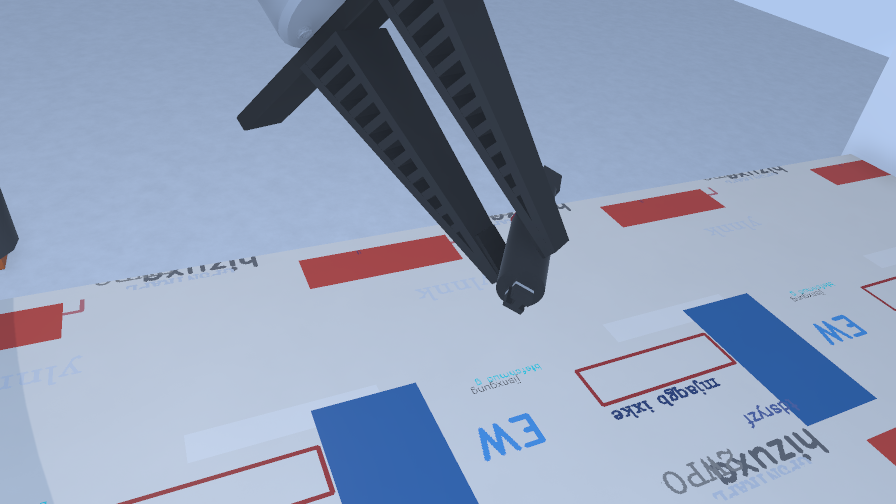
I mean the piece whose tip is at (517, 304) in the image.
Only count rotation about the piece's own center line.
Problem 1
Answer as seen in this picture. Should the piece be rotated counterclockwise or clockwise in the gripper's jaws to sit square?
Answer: Clockwise
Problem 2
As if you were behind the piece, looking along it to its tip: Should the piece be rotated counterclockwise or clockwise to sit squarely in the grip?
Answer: Counterclockwise
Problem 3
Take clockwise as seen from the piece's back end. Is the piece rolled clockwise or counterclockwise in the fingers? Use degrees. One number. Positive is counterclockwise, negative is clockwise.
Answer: -18.1
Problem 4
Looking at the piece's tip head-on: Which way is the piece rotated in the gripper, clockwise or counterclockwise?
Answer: Counterclockwise
